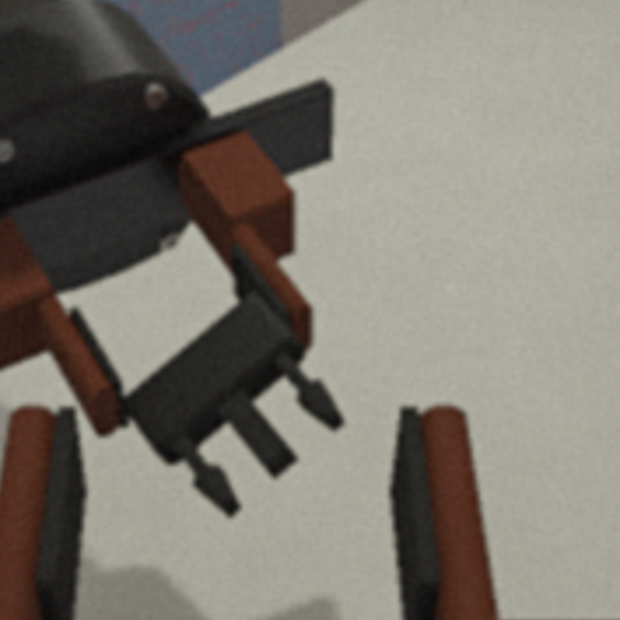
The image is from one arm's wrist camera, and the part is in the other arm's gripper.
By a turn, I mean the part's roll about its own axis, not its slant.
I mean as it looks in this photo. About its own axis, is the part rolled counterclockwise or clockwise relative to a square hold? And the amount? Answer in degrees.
Counterclockwise, 22°
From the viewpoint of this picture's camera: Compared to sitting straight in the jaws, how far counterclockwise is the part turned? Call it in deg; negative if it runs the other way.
22
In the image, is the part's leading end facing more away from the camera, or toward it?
Toward
